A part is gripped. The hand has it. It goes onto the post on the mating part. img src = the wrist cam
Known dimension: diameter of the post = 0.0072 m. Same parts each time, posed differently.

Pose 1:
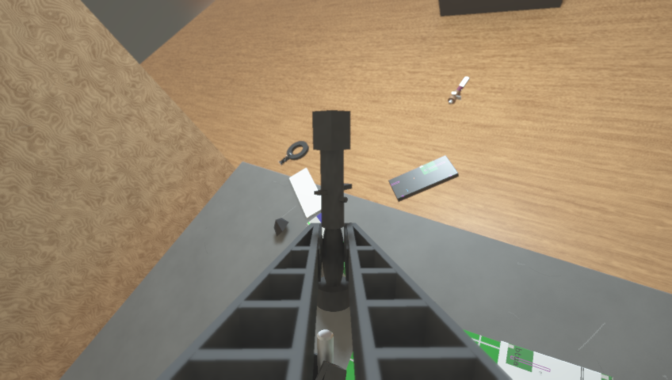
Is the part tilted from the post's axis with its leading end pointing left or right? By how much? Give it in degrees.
0.0°
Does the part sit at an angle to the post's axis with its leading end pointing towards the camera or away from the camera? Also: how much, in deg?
0.0°
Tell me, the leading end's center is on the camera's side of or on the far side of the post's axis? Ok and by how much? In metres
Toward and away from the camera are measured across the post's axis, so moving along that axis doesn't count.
0.000 m
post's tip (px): (325,333)

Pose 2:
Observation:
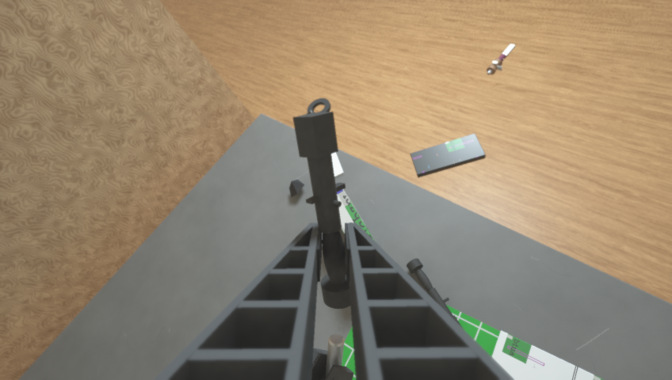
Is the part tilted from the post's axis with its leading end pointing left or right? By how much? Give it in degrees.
right, 11.8°
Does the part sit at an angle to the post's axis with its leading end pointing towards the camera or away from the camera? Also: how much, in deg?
towards, 0.3°
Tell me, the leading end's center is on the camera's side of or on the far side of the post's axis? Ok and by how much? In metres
far side, 0.005 m
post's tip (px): (336,339)

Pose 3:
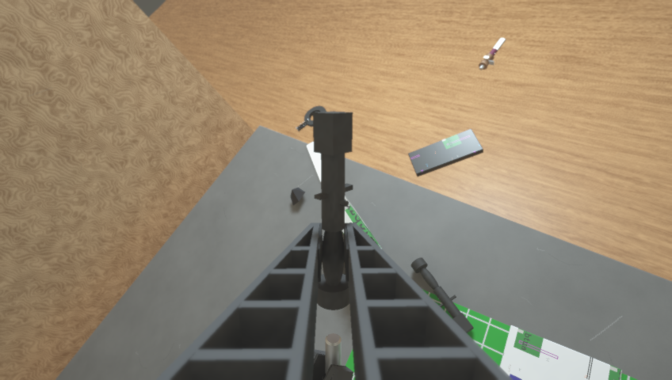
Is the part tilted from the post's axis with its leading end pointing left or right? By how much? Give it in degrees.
right, 0.1°
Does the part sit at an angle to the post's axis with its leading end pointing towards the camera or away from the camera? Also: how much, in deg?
towards, 2.2°
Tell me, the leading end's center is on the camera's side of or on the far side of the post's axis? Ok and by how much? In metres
far side, 0.004 m
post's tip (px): (333,338)

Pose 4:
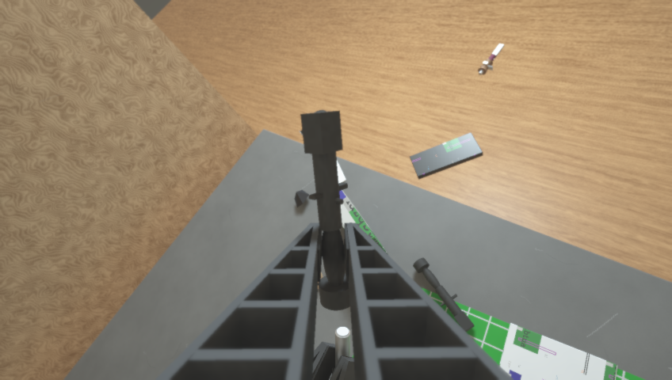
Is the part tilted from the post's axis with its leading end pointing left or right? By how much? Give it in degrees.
right, 4.8°
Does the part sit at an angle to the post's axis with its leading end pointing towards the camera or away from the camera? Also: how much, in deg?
towards, 3.4°
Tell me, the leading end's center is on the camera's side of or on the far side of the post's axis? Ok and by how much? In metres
camera's side, 0.006 m
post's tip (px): (342,331)

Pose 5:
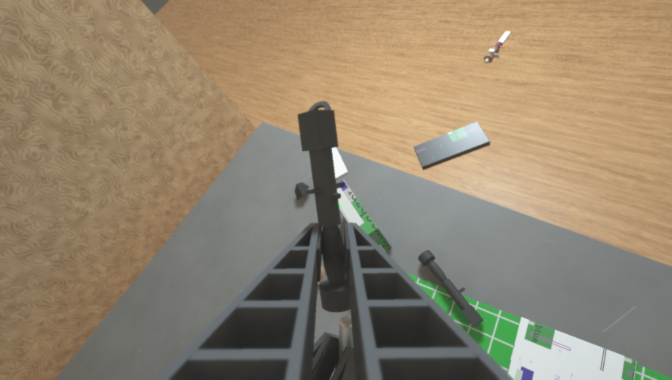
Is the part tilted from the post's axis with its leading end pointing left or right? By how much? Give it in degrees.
right, 7.3°
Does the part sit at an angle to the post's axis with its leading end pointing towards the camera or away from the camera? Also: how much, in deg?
towards, 13.0°
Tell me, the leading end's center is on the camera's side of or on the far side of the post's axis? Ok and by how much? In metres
camera's side, 0.001 m
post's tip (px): (347,320)

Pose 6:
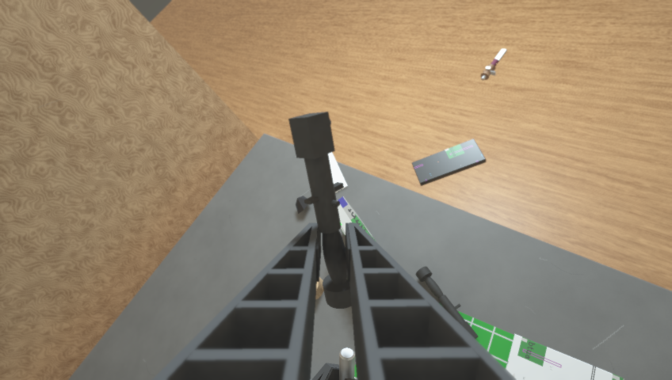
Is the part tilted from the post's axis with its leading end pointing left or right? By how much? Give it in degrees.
right, 9.4°
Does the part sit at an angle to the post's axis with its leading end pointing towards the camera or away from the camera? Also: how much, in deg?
away, 0.7°
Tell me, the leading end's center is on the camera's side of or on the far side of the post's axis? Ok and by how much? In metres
far side, 0.002 m
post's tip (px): (347,352)

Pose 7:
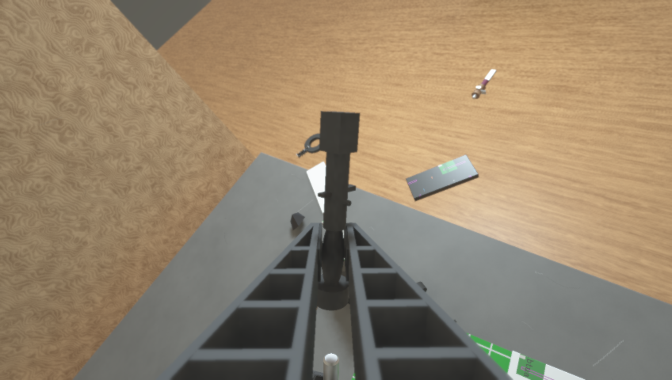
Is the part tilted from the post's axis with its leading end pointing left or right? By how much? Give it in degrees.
left, 3.0°
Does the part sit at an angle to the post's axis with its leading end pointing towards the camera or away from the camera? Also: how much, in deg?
away, 1.1°
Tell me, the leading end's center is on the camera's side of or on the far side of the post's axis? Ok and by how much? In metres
far side, 0.002 m
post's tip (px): (331,358)

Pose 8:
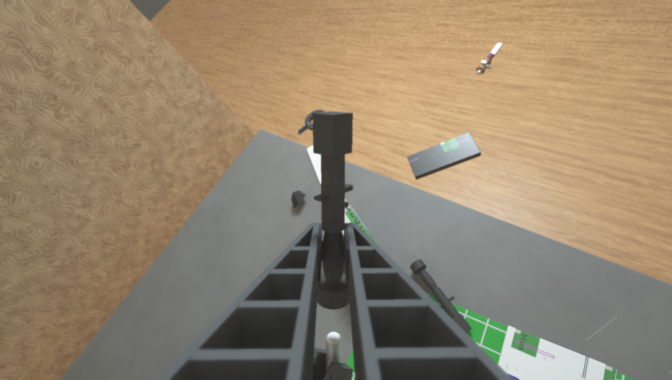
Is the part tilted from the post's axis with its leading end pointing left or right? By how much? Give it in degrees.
0.0°
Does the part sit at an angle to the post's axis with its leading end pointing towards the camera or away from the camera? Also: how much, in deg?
0.0°
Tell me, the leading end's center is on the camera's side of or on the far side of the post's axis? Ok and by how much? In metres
0.000 m
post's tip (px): (333,336)
